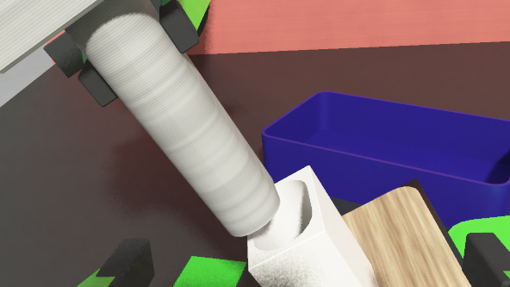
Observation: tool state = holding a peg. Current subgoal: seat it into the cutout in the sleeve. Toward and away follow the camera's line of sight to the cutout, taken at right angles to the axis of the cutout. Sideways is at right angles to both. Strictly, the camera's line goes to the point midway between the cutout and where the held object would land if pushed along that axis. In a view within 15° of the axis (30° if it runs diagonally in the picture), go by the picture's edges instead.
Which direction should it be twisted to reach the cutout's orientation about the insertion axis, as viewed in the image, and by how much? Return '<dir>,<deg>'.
clockwise,7.7
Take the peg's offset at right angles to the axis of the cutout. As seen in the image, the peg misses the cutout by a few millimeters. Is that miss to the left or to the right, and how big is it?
To the left, 7.2 mm
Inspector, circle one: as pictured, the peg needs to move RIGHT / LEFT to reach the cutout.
Right
